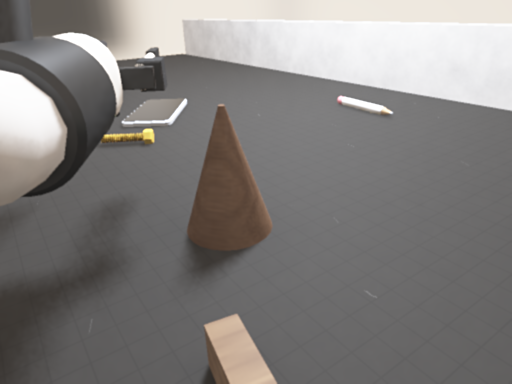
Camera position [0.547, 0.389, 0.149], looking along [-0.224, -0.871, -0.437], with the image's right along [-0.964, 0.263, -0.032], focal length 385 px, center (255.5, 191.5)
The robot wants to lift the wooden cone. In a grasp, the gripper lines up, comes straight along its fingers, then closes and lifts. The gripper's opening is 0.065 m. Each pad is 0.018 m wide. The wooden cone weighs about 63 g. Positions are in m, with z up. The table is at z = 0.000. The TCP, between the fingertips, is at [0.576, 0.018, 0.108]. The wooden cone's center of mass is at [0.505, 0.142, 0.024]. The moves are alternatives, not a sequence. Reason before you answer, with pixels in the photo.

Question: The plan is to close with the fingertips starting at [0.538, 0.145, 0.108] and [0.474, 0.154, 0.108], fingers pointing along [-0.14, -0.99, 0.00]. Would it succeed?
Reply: Open fingertips: [165, 83] and [272, 77]
Their height above the table: 0.108 m
Way in: clear.
Between the pads: nothing. They close 0.025 m to the side of it.
Answer: No

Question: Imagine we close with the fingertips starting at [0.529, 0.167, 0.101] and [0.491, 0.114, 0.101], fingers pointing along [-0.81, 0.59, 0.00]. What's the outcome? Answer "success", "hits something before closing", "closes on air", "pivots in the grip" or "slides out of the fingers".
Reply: Open fingertips: [186, 102] and [232, 81]
Their height above the table: 0.101 m
Way in: clear.
Between the pads: nothing. They close 0.008 m to the side of it.
Answer: closes on air
